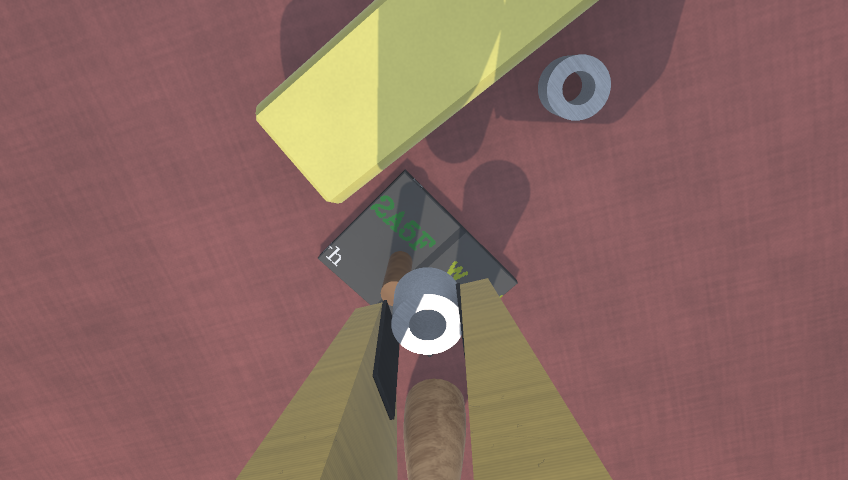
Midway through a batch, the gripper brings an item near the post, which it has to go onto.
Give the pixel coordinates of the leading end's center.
(427, 295)

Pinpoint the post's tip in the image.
(394, 293)

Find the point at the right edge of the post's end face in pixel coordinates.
(408, 295)

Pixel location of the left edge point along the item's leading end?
(394, 292)

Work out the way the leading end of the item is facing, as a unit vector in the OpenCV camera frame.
[0.00, -0.42, 0.91]

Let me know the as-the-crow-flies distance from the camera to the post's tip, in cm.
14.0 cm

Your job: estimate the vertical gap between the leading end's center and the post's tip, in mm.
10 mm

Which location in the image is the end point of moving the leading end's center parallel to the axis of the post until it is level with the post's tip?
(428, 280)

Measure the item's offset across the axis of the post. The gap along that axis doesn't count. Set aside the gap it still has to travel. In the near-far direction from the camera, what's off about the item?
It's too near the camera.

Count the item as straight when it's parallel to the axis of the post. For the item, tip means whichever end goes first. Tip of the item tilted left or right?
Left

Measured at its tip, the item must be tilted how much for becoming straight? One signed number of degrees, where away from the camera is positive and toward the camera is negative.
+5°
